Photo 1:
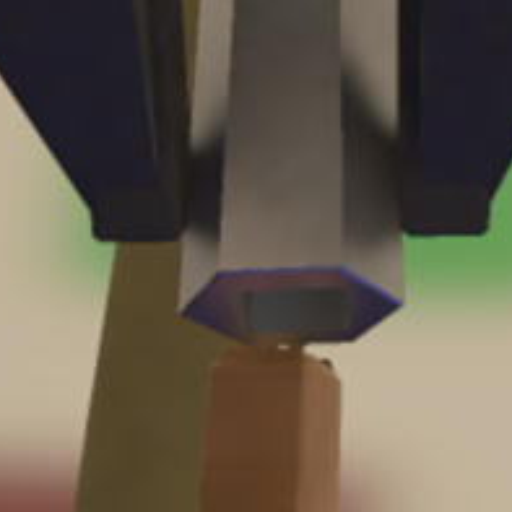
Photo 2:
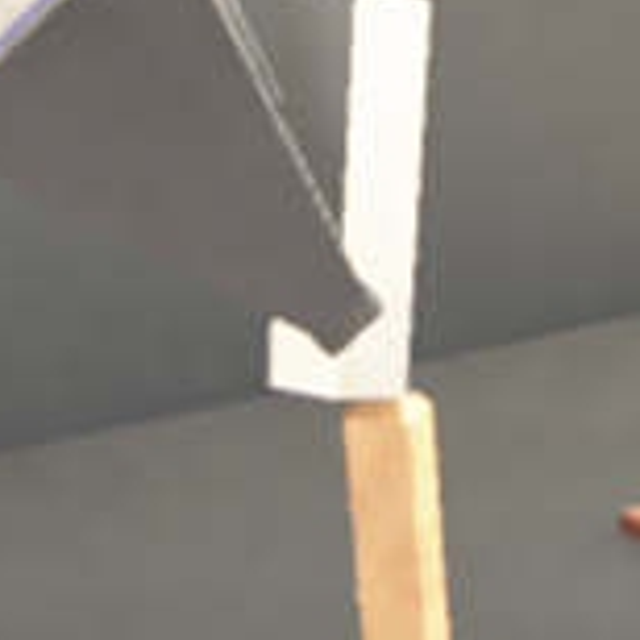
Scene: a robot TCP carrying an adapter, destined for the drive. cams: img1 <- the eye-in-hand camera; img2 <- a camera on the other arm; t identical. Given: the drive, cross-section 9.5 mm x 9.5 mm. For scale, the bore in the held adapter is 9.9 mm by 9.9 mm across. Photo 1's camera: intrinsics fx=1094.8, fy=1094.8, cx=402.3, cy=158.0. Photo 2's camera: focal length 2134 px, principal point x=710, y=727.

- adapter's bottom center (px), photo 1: x=292, y=311
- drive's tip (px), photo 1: x=278, y=354
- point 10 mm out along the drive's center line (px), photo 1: x=284, y=249
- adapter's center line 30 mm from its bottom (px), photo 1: x=296, y=34
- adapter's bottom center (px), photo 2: x=339, y=386
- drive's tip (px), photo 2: x=386, y=398
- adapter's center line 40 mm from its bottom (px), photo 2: x=354, y=74
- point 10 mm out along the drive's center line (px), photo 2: x=380, y=324
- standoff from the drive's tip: 2.5 mm
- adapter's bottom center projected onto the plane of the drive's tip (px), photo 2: x=340, y=404
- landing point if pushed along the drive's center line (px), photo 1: x=290, y=339

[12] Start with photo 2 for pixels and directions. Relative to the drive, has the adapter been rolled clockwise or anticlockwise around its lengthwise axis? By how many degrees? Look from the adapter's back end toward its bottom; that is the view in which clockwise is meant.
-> anticlockwise, 16°

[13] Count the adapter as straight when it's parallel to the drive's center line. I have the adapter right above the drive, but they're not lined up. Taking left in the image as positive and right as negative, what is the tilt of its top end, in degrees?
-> -8°

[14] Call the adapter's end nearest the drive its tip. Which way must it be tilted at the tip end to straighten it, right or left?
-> right

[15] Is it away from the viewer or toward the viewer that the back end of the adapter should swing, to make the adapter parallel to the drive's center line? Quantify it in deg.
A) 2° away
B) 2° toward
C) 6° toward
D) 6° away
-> B

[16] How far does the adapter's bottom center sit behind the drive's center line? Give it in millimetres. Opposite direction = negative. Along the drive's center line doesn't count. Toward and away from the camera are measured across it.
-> -1.5
